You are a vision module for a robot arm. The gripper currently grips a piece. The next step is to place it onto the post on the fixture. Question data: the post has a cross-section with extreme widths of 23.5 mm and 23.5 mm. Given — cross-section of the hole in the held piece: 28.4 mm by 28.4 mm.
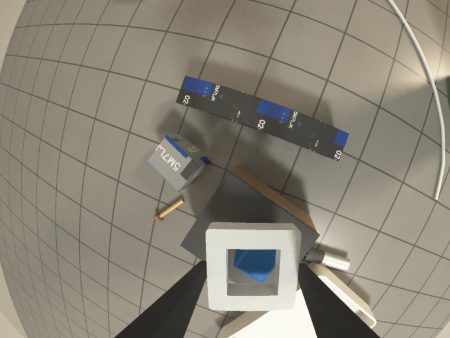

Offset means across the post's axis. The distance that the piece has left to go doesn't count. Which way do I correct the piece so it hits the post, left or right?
right

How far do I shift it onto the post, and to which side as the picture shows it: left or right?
3.8 mm to the right

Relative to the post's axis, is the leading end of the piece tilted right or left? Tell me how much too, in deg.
left, 2 degrees

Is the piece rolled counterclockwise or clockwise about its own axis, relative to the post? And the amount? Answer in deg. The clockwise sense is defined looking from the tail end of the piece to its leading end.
counterclockwise, 33 degrees

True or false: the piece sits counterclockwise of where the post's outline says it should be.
True.

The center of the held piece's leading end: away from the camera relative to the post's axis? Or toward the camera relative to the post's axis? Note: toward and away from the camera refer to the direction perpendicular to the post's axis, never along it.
toward

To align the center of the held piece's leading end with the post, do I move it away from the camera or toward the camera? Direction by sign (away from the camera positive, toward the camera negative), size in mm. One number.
5.7

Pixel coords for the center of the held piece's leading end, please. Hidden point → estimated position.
(251, 262)

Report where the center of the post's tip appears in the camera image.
(257, 263)

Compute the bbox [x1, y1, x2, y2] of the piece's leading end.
[209, 221, 295, 296]

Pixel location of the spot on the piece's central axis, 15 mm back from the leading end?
(253, 273)

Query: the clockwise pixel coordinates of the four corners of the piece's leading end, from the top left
(209, 221), (295, 223), (289, 296), (211, 296)

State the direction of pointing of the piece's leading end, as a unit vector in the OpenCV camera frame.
[-0.07, -0.08, 0.99]

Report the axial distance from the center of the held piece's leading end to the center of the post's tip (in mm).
12.5 mm

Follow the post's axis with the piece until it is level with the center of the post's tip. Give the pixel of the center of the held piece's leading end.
(251, 255)

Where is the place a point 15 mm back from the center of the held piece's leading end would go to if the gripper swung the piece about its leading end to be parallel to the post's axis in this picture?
(252, 273)
